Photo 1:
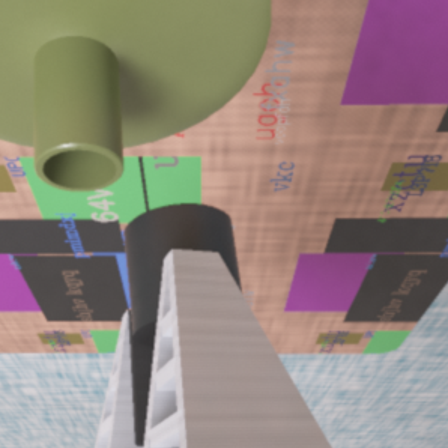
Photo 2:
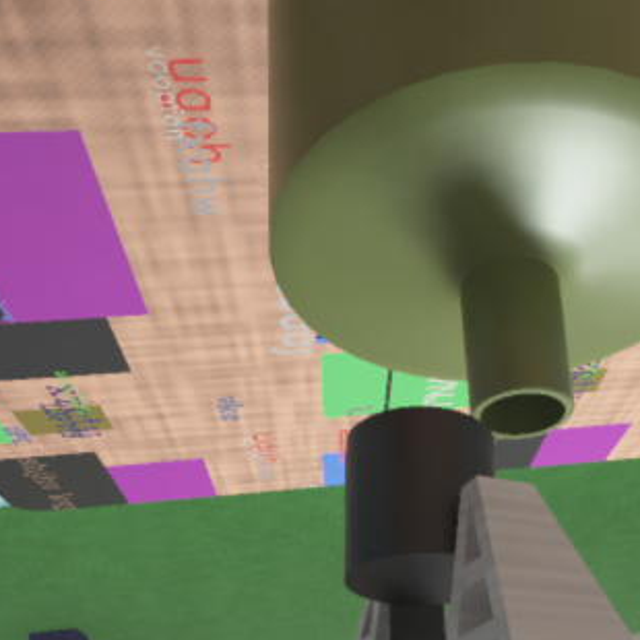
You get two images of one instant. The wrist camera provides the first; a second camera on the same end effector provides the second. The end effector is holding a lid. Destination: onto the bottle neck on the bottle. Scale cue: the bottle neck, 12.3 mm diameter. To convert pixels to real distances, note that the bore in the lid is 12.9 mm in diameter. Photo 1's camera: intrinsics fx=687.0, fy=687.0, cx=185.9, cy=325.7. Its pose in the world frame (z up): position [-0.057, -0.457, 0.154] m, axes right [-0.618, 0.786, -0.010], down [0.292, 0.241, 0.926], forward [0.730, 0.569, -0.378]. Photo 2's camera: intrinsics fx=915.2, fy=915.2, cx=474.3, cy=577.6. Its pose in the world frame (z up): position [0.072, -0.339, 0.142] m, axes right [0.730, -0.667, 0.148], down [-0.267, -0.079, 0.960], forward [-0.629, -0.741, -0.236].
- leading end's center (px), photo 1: (177, 228)
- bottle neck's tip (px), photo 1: (79, 170)
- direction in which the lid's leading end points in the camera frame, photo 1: [-0.11, -0.95, 0.30]
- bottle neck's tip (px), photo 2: (522, 415)
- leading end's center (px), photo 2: (420, 442)
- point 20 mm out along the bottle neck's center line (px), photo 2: (539, 577)
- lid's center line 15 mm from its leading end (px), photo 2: (422, 575)
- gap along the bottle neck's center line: 6.7 mm
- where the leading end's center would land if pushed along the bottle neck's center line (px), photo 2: (416, 386)
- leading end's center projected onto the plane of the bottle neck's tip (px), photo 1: (174, 186)
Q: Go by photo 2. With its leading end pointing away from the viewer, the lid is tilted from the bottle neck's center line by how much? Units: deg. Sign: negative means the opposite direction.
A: 1
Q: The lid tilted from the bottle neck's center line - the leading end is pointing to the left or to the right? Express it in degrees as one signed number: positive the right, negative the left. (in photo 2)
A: 2
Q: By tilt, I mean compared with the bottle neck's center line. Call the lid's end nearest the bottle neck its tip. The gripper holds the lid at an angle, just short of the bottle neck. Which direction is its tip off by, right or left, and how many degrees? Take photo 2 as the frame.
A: Right, 2 degrees
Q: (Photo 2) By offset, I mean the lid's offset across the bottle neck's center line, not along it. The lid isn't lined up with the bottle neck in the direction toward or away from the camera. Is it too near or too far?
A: Too near
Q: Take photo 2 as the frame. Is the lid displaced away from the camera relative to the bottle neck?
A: No
